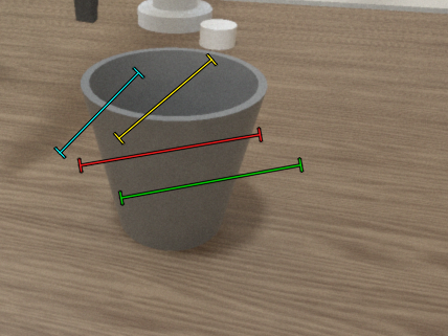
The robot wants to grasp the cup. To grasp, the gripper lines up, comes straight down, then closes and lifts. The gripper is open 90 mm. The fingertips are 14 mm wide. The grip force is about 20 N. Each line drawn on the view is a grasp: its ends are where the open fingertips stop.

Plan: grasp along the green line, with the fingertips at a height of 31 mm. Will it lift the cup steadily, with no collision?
No.
